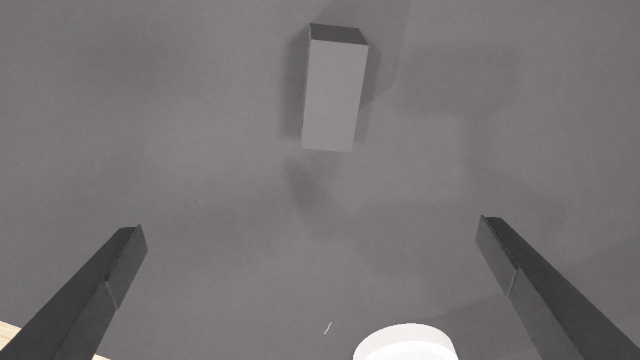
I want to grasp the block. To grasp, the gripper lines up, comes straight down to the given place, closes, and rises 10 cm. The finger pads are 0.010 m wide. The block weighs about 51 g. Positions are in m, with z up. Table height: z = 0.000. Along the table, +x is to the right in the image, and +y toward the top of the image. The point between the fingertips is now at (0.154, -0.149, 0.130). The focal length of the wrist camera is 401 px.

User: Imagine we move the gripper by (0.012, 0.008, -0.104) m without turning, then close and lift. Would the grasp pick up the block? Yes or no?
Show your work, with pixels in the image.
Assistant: Open fingertips: (235, 93) and (430, 89)
Their height above the table: 0.026 m
Way in: clear.
The fingers overlap it by 0.015 m from their tips.
Width at the pads: 0.026 m
Once gripped, the pads press on it about 5° from head-on.
Weight: about 51 g
Center of mass: (330, 86), 0.001 m horizontally from the middle of where it's gripped
The pads can hold that.
Answer: Yes

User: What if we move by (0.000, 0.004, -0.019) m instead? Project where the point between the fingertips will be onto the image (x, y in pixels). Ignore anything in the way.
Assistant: (311, 186)

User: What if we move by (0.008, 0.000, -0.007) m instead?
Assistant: (338, 218)

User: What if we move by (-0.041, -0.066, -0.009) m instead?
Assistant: (211, 351)

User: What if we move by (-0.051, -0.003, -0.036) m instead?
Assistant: (174, 182)
